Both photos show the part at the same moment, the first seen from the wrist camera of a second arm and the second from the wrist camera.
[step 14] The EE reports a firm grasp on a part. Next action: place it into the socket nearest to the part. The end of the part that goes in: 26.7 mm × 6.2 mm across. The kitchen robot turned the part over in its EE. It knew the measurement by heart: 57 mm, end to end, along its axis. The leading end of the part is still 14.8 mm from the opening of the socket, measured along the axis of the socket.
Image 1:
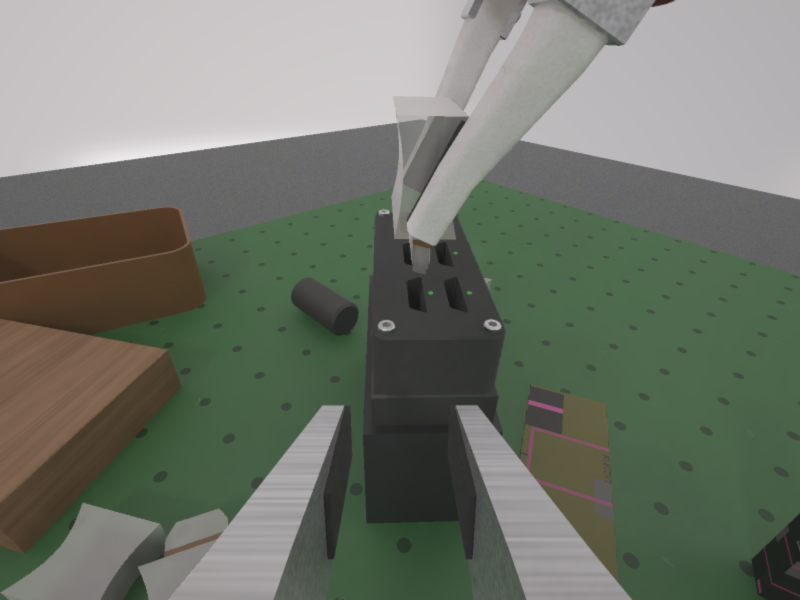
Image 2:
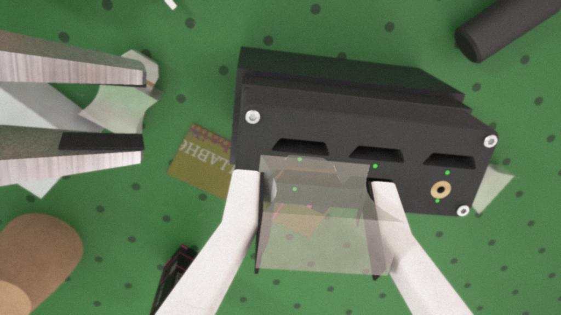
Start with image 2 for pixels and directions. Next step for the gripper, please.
It's lined up and straight, so guide it straight in.
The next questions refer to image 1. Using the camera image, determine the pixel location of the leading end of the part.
(417, 262)
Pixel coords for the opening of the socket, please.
(415, 293)
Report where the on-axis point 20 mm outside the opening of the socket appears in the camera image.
(418, 250)
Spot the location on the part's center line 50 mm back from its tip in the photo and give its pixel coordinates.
(424, 128)
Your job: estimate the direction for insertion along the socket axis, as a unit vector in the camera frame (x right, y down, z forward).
[-0.02, 0.83, 0.55]
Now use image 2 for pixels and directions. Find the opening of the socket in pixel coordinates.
(301, 146)
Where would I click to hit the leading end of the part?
(305, 160)
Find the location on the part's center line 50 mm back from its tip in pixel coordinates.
(324, 231)
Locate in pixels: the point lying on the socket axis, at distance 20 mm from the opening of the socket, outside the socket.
(307, 166)
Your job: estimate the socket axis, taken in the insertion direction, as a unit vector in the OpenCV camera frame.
[-0.06, -0.44, 0.90]
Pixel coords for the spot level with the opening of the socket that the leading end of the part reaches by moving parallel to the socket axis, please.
(301, 146)
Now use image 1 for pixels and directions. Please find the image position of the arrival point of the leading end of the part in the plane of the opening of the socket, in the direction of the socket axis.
(415, 293)
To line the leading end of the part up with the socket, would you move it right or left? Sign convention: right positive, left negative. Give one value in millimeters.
0.0
